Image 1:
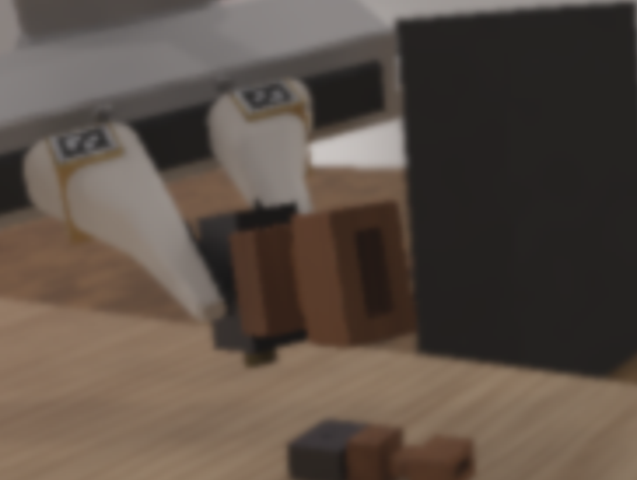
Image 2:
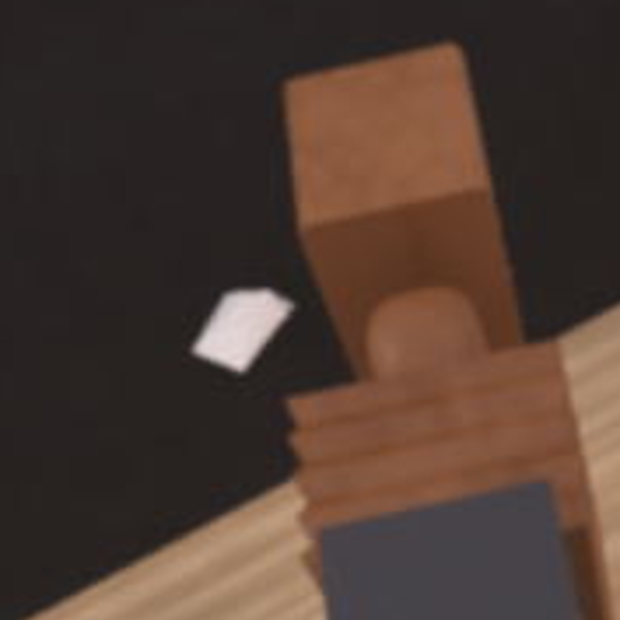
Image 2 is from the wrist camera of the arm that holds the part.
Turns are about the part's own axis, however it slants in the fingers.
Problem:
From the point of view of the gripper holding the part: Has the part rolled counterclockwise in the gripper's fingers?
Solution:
yes
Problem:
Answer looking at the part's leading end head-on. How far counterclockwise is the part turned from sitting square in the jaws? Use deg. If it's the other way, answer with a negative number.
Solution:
-7
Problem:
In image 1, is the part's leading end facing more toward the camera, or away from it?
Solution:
toward
